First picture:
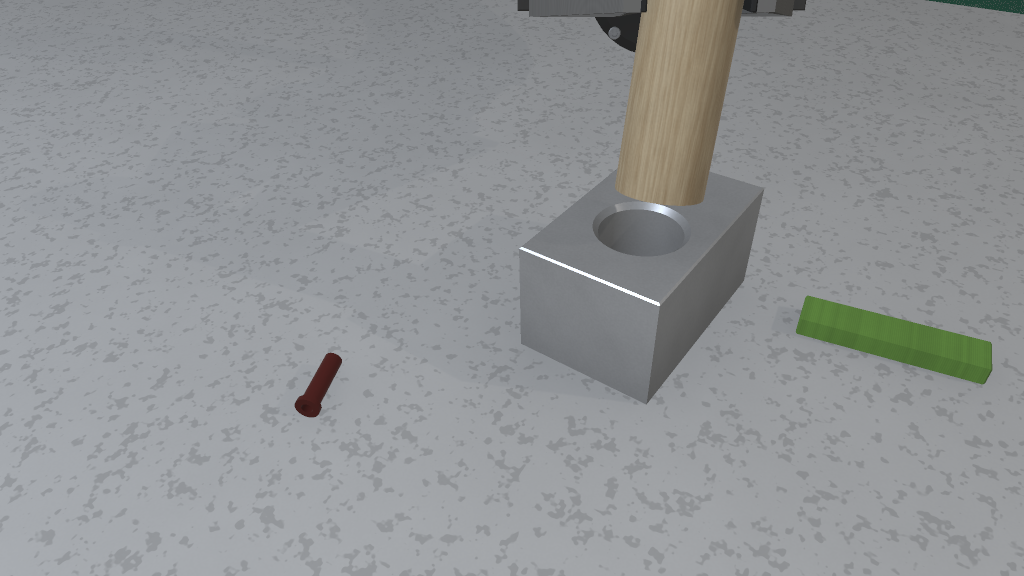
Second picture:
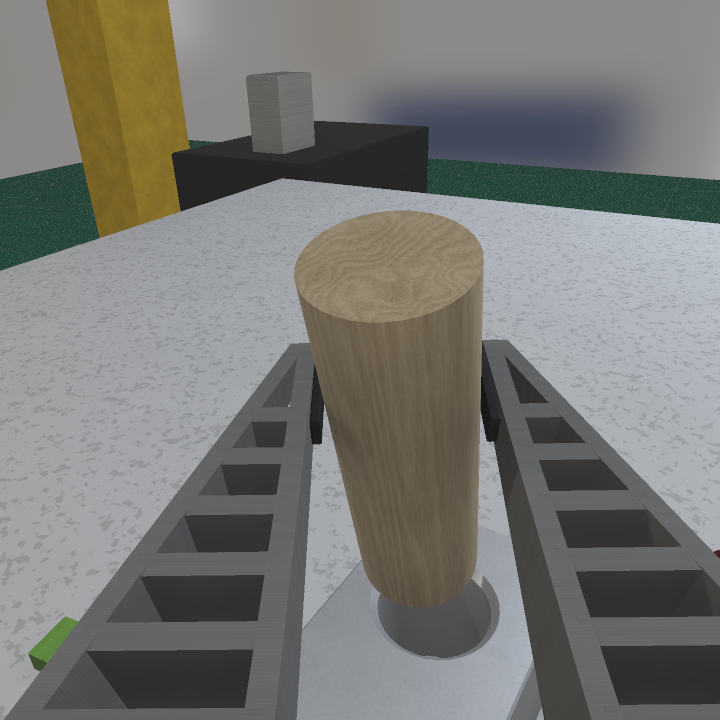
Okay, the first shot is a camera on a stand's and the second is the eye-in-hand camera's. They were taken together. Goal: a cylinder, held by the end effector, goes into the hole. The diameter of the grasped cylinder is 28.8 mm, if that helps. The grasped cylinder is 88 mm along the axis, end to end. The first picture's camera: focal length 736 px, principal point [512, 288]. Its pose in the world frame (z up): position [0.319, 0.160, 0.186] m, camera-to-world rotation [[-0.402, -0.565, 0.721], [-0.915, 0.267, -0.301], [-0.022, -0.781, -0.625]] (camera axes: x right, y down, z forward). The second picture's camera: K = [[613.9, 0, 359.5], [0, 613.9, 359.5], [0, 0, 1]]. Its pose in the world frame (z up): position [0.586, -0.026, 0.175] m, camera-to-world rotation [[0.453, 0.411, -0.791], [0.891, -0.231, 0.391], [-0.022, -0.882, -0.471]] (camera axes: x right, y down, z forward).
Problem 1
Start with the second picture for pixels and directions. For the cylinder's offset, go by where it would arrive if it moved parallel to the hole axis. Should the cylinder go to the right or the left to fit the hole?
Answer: It should go to the right.

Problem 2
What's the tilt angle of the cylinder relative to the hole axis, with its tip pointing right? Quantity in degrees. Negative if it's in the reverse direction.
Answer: 3.7

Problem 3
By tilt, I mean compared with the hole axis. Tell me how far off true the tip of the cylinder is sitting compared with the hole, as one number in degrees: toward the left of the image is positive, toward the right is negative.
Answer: -3.7°

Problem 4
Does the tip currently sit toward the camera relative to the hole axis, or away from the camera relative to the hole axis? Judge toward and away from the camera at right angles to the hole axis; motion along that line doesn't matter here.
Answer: Away

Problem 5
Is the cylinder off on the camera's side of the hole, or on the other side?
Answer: the other side

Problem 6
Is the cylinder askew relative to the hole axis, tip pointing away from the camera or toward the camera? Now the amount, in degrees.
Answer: Away, 16.3°
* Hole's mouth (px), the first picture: [641, 227]
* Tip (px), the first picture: [658, 192]
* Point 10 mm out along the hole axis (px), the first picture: [644, 202]
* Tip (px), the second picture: [418, 551]
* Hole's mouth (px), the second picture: [434, 602]
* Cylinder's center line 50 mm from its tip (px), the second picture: [404, 422]
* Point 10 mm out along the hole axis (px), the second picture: [435, 574]
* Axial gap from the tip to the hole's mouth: 15.6 mm
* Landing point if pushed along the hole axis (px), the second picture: [417, 594]
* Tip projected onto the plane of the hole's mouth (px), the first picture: [654, 231]
